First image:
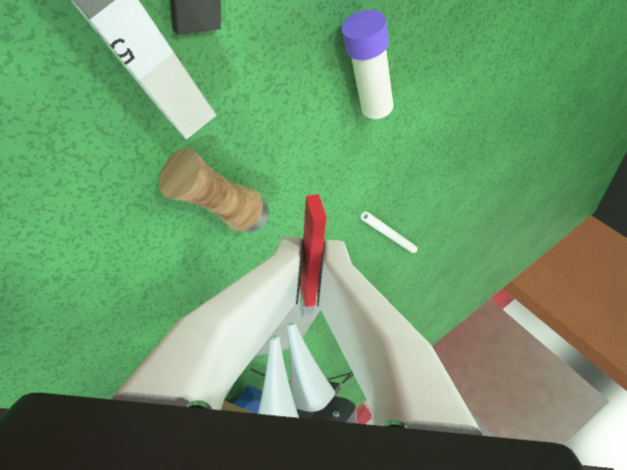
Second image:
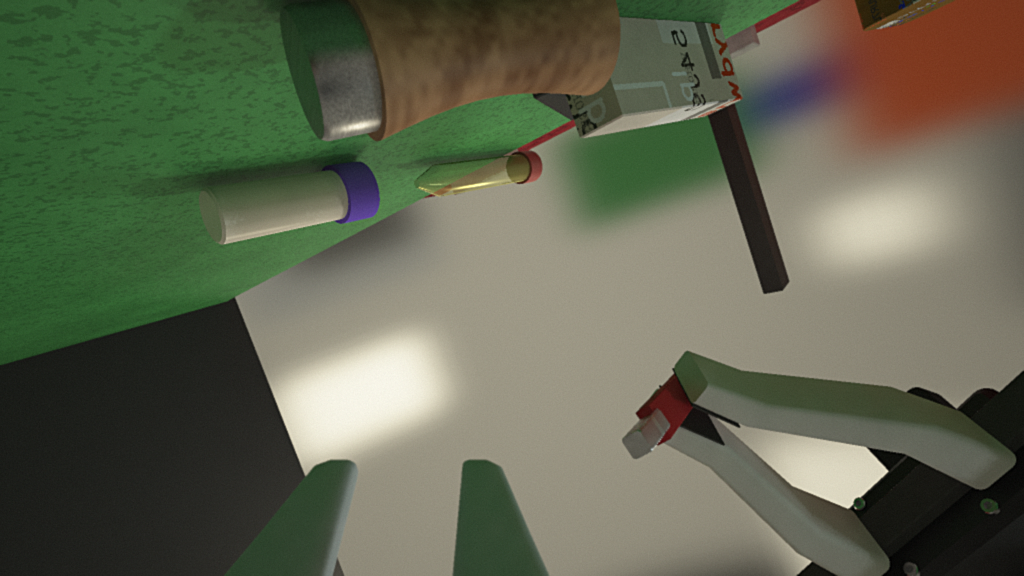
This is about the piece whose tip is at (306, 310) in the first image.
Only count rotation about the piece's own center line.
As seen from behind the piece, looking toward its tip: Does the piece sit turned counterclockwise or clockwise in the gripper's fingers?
counterclockwise
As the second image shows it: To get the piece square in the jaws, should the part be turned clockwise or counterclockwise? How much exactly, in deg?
counterclockwise, 19°
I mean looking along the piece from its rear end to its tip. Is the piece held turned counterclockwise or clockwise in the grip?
counterclockwise
